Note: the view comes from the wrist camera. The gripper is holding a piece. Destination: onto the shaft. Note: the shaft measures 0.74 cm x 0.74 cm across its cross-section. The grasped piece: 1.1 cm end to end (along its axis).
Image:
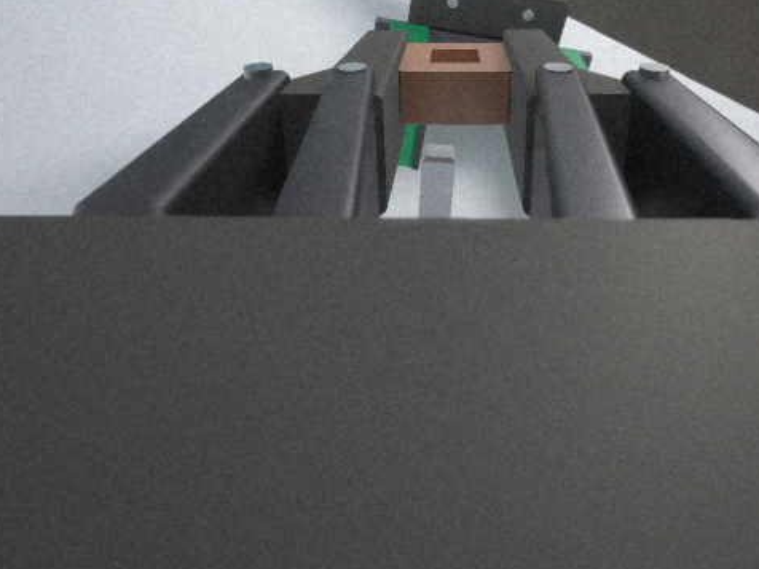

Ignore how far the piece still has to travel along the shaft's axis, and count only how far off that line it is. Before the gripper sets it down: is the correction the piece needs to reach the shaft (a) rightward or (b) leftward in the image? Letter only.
b
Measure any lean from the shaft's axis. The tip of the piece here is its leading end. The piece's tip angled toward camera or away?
toward
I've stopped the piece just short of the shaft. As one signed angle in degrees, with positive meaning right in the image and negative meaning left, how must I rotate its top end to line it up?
4°
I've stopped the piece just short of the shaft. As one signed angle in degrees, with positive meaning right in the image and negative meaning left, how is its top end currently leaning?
-4°
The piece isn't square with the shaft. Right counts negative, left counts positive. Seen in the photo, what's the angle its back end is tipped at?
4°
